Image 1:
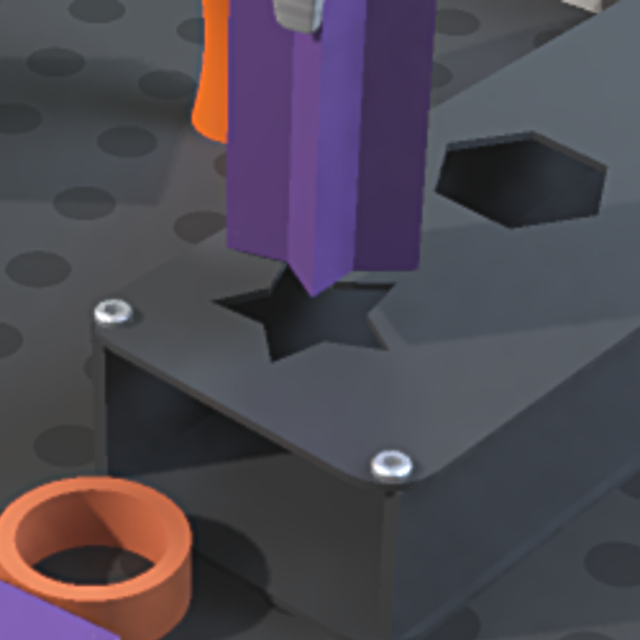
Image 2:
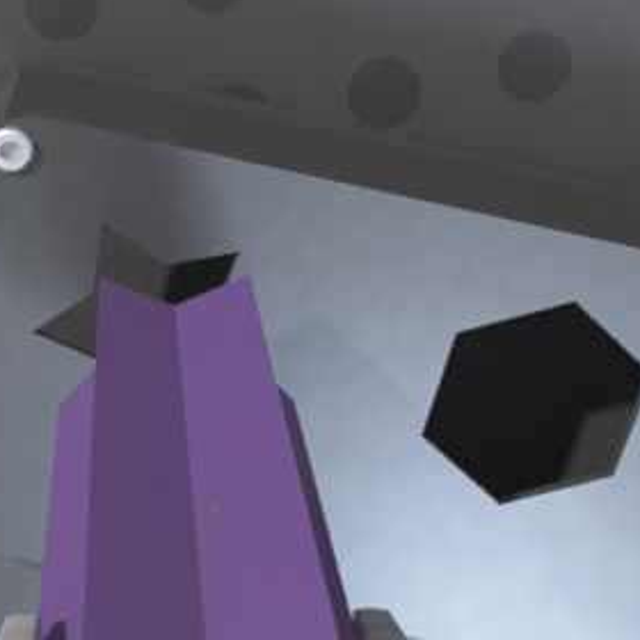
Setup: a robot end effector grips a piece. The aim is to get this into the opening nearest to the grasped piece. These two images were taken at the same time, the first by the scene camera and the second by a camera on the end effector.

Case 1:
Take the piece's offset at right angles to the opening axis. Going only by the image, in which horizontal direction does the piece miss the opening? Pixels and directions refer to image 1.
Rightward
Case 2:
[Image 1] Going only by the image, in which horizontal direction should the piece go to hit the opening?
Leftward
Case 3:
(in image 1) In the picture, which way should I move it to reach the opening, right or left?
left
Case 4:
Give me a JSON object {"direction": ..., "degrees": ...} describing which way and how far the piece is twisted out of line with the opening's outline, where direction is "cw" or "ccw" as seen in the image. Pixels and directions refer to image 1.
{"direction": "ccw", "degrees": 14}
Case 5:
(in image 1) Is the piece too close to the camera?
No.
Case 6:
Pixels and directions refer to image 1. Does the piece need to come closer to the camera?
Yes.
